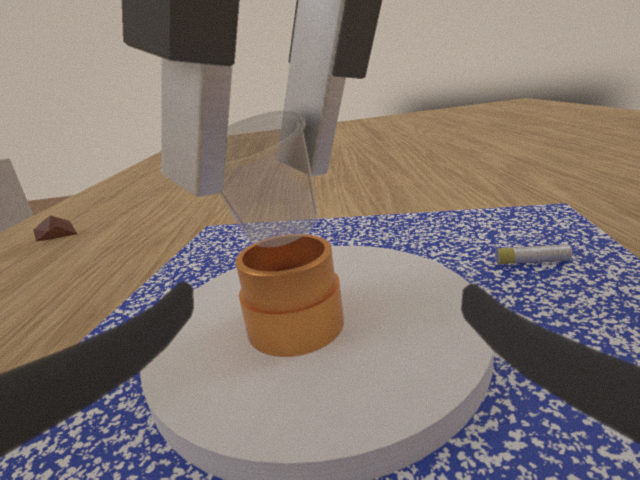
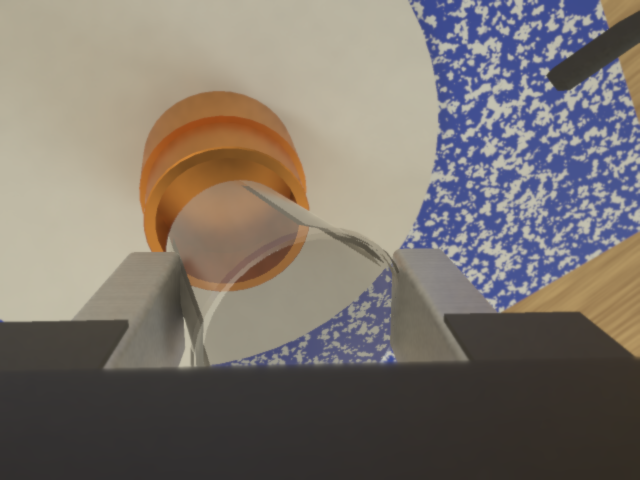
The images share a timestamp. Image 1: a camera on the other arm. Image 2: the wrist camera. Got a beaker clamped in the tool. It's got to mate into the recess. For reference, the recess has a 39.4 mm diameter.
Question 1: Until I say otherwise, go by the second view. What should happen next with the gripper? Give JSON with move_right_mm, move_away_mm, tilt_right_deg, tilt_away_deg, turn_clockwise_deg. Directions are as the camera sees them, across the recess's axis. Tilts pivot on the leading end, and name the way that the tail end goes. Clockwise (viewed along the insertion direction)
{"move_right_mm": -0.2, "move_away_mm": 3.1, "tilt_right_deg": -16, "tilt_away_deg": 0, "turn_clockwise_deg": 0}
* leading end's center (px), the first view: [283, 223]
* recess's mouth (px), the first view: [283, 252]
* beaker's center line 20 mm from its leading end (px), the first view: [267, 185]
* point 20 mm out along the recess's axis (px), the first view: [276, 212]
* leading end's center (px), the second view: [232, 242]
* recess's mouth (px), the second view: [228, 224]
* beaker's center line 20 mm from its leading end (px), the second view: [262, 280]
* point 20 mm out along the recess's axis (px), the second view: [234, 262]
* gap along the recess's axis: 15.1 mm
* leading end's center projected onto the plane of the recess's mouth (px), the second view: [228, 214]
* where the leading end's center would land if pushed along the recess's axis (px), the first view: [288, 253]
